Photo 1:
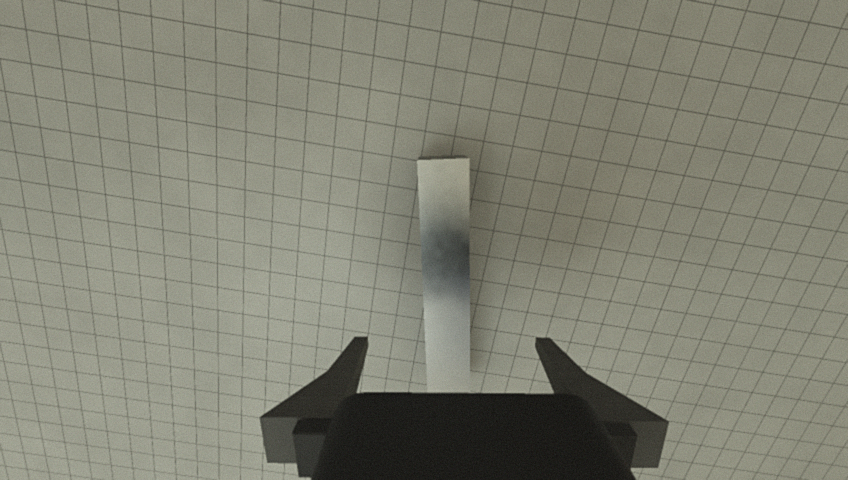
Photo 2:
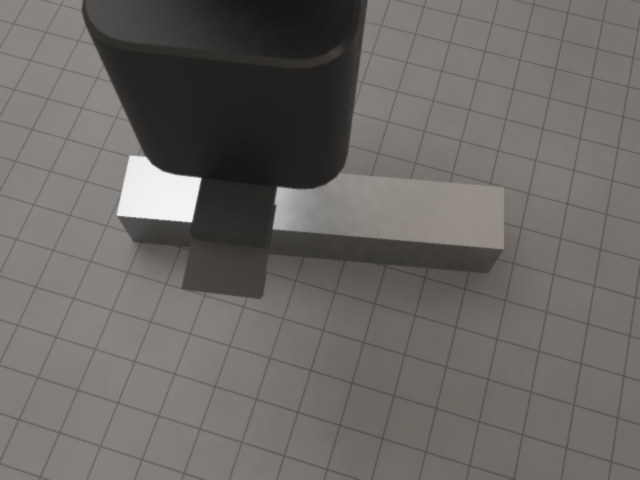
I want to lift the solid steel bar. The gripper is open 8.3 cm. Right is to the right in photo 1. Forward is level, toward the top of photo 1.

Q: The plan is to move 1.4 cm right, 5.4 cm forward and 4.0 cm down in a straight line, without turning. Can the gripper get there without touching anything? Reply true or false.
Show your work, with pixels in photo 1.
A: Path of the gripper's tip: (451, 341) to (473, 217)
Height above the table: 5.5 cm to 1.5 cm
Nothing is in the way.
Answer: true
